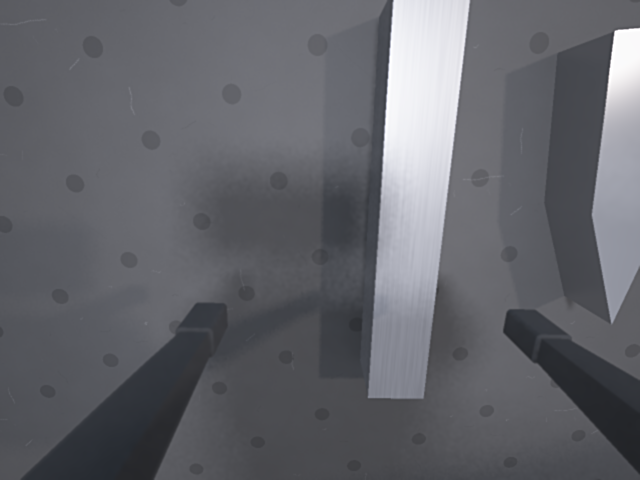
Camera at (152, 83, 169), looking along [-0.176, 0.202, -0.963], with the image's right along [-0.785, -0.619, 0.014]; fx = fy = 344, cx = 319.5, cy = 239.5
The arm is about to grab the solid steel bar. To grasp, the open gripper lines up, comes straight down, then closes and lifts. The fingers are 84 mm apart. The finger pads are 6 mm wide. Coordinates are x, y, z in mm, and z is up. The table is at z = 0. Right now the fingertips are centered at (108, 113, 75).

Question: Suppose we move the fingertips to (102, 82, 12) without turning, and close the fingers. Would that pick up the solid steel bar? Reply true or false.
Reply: true

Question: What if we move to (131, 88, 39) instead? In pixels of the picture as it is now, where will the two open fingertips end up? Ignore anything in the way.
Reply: (238, 187) and (459, 194)

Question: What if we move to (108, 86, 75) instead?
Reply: (281, 247) and (572, 254)

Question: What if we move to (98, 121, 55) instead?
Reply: (253, 319) and (478, 323)

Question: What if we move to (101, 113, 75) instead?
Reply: (247, 326) and (520, 331)

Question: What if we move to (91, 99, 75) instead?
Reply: (302, 314) and (576, 320)

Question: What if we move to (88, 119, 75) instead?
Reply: (271, 365) and (534, 370)
